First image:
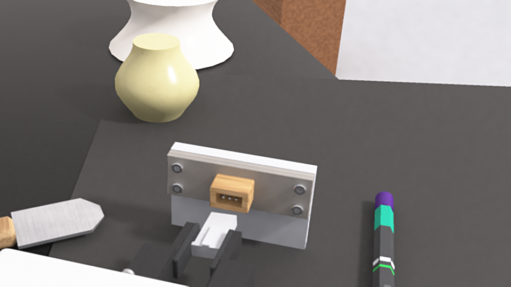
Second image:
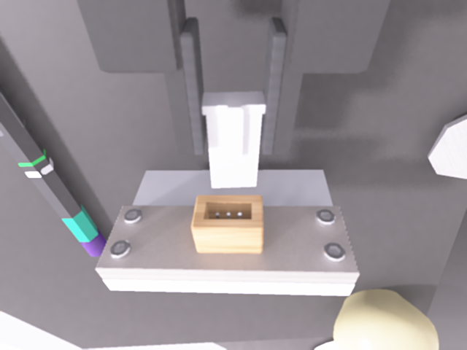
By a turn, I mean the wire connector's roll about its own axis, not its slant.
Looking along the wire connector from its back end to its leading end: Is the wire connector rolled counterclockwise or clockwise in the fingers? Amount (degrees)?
Counterclockwise, 2.8°
